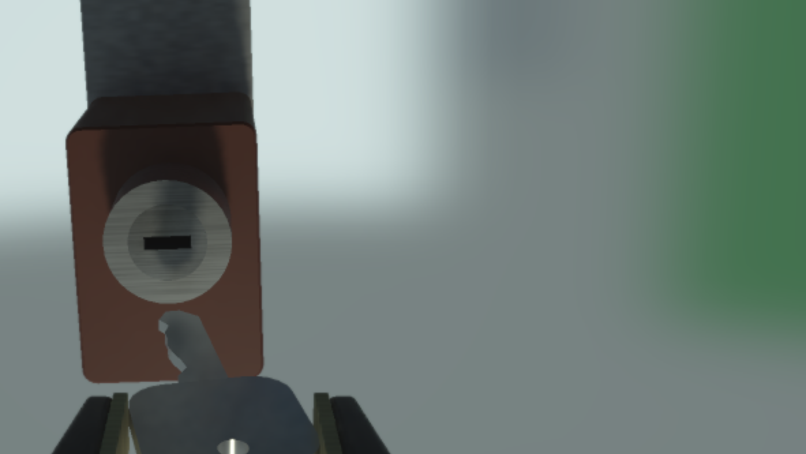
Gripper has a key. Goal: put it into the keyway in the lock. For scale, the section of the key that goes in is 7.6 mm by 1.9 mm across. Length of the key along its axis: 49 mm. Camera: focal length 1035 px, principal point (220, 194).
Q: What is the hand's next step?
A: Tilt the key's rear end 13° to the left, pivoting on its leading end. Twist it 2° anticlockwise, as seen from its rear end. Shift the key 3 mm to the left and 10 mm nearer to the camera. Then guide it straight in.
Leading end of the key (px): (172, 316)
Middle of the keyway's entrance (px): (167, 242)
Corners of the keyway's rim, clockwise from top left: (143, 237), (190, 235), (191, 248), (144, 250)
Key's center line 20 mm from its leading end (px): (196, 371)
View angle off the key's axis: 26°
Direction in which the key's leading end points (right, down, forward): [-0.22, -0.30, 0.93]
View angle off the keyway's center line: 17°
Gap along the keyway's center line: 7 mm
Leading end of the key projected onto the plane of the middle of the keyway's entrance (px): (174, 300)
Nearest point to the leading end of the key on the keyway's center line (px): (165, 256)
